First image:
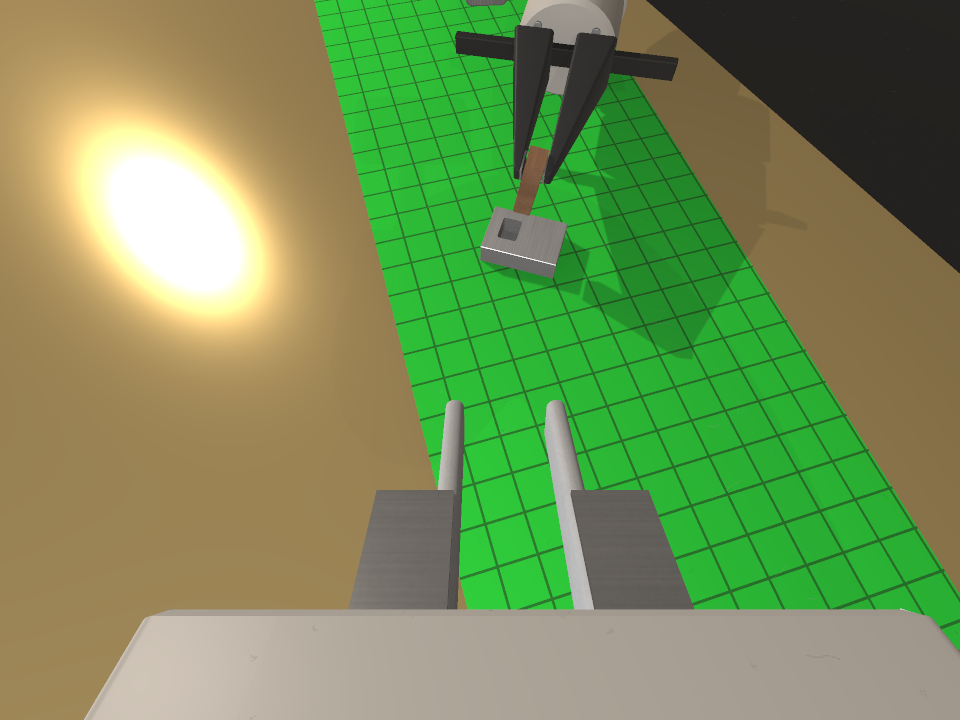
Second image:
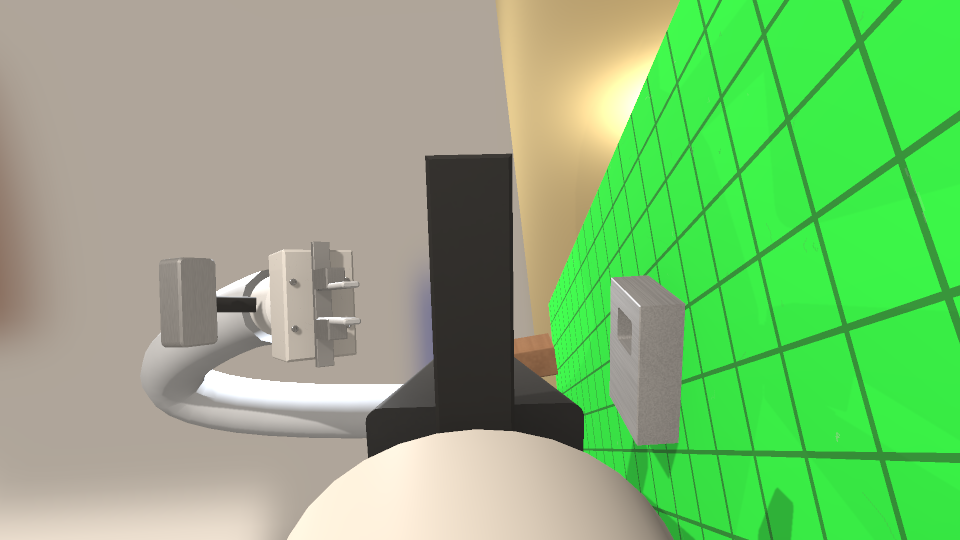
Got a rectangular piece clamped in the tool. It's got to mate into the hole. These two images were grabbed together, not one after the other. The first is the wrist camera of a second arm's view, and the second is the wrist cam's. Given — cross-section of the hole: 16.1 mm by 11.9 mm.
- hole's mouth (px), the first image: (509, 229)
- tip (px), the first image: (523, 204)
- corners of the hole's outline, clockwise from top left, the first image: (504, 217), (522, 221), (515, 241), (497, 236)
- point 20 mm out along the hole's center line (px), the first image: (512, 206)
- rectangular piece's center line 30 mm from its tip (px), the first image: (535, 165)
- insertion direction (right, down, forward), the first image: [-0.01, 0.43, 0.90]
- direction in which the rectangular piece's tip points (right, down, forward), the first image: [-0.12, 0.39, 0.91]
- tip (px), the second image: (552, 353)
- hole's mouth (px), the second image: (624, 330)
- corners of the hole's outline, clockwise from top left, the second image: (617, 306), (632, 322), (631, 357), (617, 338)
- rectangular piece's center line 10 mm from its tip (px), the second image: (523, 358)
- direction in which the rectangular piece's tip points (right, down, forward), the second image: [0.98, -0.17, -0.02]
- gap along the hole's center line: 23.9 mm
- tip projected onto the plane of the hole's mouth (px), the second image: (624, 348)
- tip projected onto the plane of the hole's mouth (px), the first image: (519, 231)
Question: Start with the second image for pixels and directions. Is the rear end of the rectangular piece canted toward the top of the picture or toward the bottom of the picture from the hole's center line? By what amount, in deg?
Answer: down, 6°
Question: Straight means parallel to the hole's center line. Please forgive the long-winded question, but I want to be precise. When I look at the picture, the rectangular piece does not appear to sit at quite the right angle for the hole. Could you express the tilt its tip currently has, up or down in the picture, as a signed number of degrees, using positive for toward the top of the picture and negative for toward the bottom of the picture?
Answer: +6°
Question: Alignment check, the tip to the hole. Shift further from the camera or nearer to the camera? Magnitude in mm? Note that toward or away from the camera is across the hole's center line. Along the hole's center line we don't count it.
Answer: nearer, 2.5 mm
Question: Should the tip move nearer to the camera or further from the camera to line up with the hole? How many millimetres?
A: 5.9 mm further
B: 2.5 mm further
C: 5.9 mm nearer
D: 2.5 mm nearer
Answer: D
